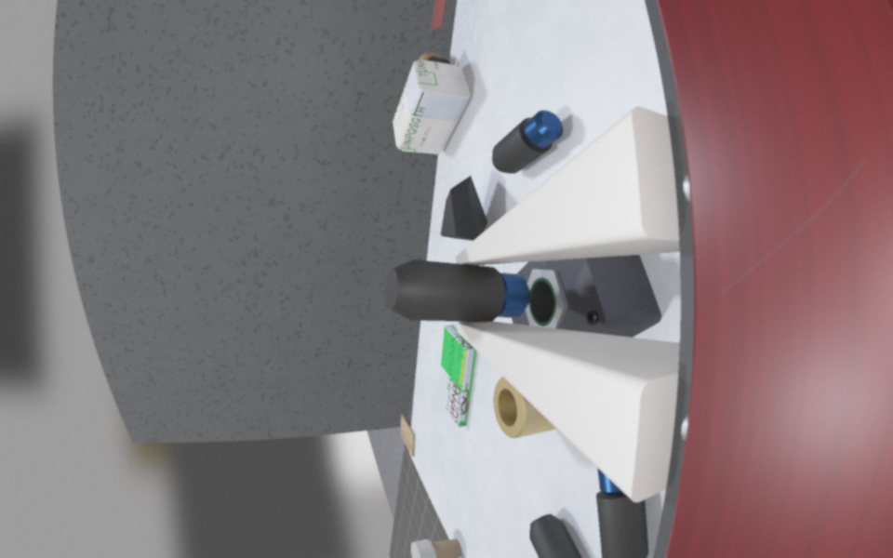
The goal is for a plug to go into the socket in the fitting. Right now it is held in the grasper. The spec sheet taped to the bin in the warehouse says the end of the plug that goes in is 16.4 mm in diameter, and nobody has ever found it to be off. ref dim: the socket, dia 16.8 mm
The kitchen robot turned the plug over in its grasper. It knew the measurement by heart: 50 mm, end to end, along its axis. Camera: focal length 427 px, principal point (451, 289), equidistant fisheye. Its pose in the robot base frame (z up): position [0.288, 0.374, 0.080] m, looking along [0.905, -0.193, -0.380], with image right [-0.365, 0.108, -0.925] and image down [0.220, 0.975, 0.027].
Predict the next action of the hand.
Tilt the plug's back end 5° down in the image and 4° away from the camera, pivoting on its tip. Move the plug 0.3 cm down in the image and 0.4 cm away from the camera. Then guide it straight in.
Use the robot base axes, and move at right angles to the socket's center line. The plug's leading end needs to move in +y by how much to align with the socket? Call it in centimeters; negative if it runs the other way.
0.2
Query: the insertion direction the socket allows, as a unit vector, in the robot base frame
[0.00, 0.00, -1.00]
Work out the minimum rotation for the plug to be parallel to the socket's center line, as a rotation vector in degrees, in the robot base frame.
[-4, 5, 0]
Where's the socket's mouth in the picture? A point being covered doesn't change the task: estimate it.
(541, 301)
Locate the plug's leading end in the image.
(520, 296)
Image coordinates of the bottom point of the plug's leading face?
(520, 311)
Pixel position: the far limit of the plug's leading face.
(512, 296)
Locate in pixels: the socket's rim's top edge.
(540, 280)
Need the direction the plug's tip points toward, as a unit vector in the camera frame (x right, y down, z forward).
[0.89, 0.05, 0.44]
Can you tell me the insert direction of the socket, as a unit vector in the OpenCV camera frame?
[0.92, -0.03, 0.38]
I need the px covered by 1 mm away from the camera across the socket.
1.4
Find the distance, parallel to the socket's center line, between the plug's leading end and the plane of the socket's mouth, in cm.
1.2 cm
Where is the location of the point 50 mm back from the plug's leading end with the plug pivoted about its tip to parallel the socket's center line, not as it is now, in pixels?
(389, 301)
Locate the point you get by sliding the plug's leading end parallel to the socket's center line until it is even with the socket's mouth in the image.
(547, 295)
